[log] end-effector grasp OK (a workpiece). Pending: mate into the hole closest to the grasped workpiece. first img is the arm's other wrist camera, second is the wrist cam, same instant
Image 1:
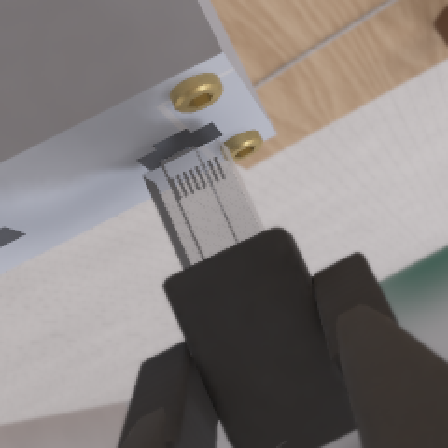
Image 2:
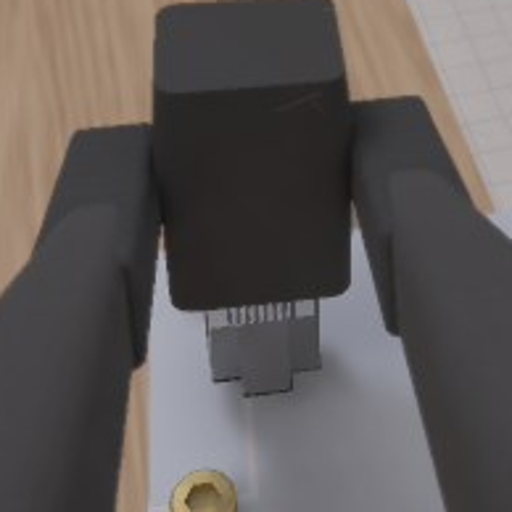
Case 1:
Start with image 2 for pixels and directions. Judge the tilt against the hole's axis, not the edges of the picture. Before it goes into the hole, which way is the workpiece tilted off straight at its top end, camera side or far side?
Far side
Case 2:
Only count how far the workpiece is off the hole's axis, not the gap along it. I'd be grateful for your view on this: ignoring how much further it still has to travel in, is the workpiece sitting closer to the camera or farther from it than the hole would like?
closer
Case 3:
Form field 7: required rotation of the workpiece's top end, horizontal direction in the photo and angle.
Left, 2°
